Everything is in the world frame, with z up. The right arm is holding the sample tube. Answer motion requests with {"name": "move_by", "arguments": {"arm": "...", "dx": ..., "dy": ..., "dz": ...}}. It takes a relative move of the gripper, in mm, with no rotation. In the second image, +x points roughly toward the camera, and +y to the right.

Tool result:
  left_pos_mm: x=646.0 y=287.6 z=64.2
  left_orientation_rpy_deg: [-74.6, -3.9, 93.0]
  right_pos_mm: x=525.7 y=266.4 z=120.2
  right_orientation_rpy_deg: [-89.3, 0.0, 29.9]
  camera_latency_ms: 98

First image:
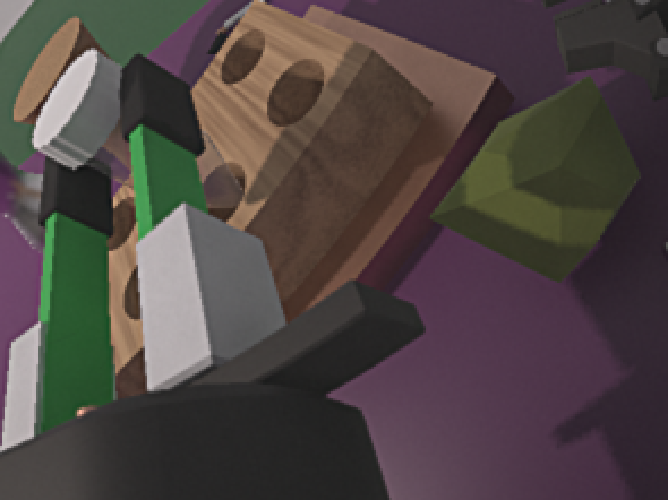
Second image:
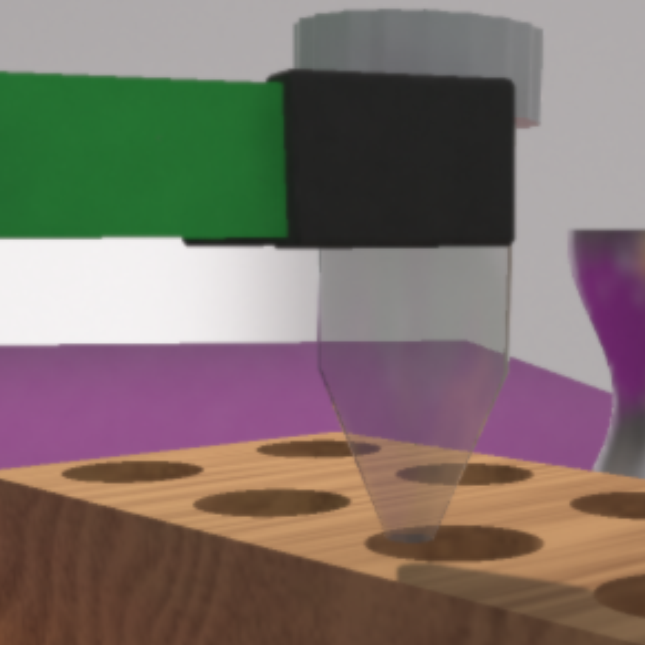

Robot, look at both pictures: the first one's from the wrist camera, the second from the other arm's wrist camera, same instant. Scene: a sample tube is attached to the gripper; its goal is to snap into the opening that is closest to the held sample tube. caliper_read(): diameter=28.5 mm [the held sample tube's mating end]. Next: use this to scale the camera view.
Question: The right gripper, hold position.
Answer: {"name": "move_by", "arguments": {"arm": "right", "dx": 0.0, "dy": 0.0, "dz": 0.0}}
